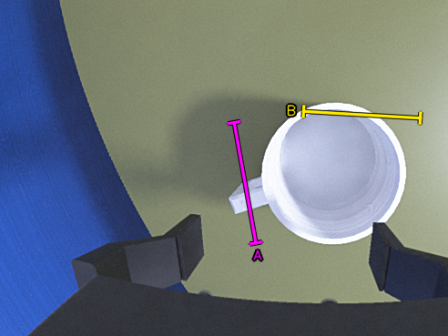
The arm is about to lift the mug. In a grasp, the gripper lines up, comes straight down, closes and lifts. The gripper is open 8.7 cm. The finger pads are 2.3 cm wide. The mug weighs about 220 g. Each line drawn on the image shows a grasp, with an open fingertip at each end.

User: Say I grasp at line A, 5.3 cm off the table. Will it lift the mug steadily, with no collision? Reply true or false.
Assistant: true
